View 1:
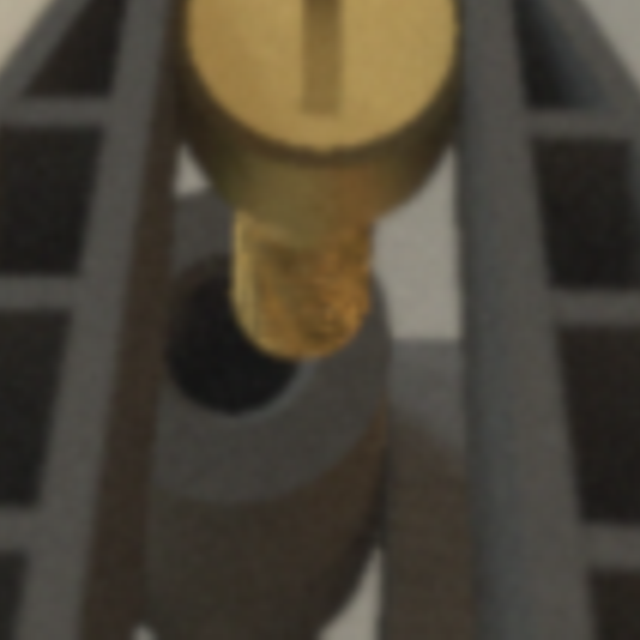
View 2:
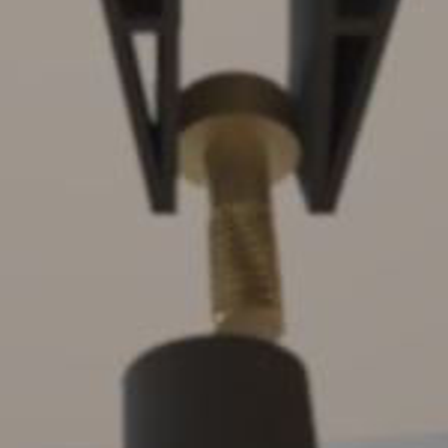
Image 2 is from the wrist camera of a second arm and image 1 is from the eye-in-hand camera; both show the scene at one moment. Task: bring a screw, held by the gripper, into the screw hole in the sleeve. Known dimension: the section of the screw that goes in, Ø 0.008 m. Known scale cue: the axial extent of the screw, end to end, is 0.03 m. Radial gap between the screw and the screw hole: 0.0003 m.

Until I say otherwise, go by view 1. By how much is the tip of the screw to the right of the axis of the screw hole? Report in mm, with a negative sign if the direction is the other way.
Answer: 4
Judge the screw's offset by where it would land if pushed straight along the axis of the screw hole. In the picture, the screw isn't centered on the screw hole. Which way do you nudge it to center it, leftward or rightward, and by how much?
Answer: Leftward, 4 mm
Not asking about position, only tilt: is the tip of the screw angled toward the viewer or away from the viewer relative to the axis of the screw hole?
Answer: Toward
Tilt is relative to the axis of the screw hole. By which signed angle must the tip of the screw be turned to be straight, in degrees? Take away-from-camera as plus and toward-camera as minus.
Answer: +2°
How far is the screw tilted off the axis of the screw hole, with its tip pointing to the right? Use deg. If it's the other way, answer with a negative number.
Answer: -2
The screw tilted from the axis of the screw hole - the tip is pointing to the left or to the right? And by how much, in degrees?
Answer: Left, 2°
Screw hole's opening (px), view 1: (233, 336)
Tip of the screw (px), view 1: (301, 295)
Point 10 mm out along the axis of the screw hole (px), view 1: (231, 263)
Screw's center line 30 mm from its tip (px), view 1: (321, 24)
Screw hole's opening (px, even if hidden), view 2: (214, 381)
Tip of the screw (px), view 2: (249, 331)
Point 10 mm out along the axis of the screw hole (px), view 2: (208, 292)
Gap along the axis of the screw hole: 6 mm
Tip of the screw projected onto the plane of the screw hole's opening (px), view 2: (254, 382)
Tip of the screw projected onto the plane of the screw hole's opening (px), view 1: (300, 335)
